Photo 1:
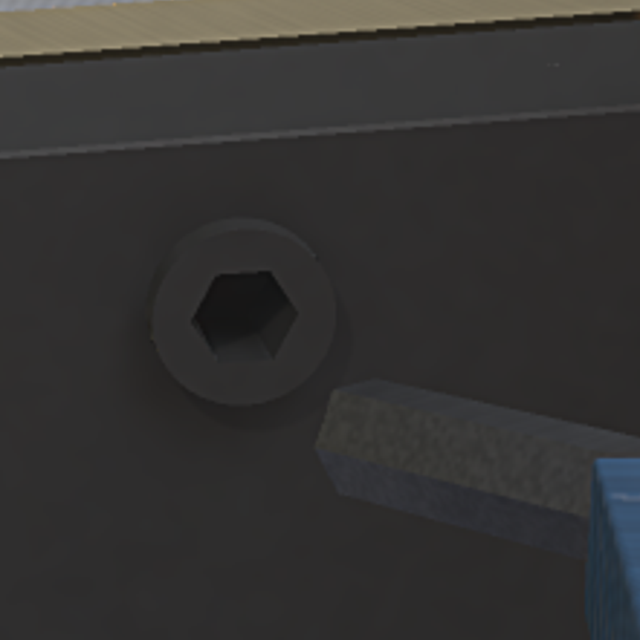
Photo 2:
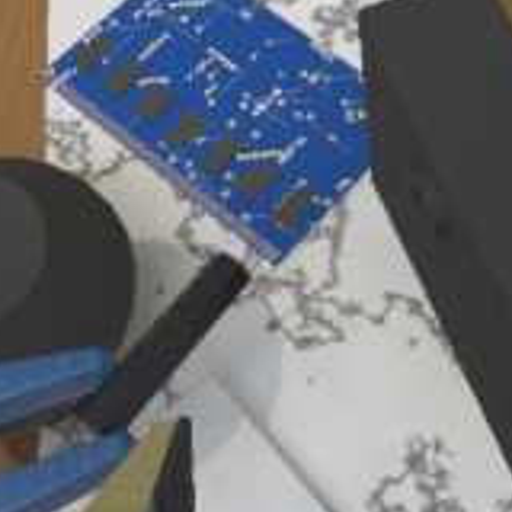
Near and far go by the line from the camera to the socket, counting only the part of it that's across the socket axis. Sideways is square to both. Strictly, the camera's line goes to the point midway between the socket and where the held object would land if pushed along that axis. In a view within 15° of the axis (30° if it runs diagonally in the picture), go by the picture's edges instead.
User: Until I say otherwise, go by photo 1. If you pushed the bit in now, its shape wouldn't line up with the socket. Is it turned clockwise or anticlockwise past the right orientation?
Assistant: It's turned clockwise past it.

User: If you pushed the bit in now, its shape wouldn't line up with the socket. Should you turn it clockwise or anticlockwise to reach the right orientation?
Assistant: Turn it anticlockwise.

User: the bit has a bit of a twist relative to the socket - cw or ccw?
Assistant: cw

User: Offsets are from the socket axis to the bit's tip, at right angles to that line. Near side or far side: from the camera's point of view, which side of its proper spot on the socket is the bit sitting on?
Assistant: Near side

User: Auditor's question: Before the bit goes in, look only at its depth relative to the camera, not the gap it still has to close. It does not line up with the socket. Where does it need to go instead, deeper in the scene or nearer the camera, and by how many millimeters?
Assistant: Deeper in the scene, 3.9 mm

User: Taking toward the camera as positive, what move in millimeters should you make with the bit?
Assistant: -3.9 mm

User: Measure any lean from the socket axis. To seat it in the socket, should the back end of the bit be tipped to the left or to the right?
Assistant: left

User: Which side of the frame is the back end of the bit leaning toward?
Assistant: Right

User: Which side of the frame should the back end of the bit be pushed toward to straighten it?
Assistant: Left

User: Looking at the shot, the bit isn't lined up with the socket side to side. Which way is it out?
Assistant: Right
